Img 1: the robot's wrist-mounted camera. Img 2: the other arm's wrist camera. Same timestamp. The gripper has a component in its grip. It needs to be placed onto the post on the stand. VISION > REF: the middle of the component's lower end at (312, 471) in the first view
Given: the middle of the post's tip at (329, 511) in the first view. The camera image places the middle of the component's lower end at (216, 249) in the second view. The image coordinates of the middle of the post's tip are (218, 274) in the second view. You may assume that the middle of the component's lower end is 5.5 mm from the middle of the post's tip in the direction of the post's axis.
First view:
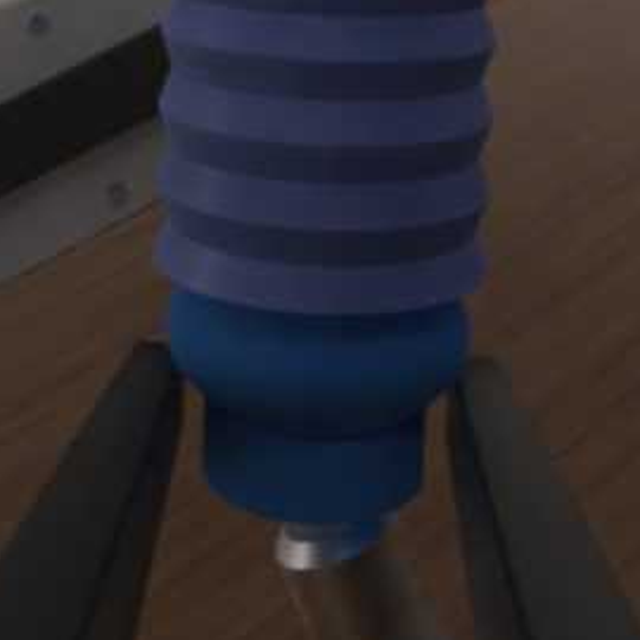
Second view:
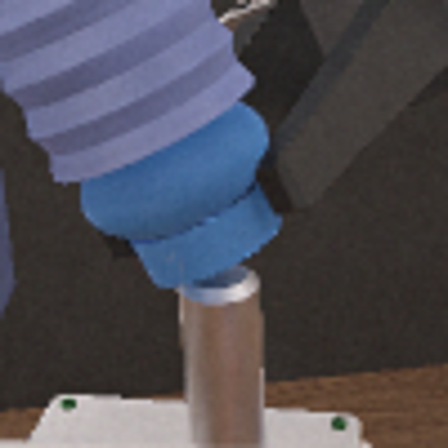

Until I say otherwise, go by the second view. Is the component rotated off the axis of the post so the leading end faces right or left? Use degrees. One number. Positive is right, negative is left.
22.7
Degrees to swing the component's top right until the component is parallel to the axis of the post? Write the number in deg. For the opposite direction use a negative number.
22.7
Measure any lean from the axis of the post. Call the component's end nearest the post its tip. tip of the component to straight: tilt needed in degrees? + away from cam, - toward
+7.2°
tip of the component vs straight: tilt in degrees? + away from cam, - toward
-7.2°
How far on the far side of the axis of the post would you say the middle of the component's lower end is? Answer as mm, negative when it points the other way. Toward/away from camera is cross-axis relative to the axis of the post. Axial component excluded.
0.0
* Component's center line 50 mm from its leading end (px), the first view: (327, 67)
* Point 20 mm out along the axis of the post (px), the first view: (269, 365)
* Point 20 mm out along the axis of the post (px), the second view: (212, 180)
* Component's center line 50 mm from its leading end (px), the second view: (92, 11)
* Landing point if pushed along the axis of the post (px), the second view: (218, 274)
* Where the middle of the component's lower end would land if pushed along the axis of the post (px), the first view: (328, 511)
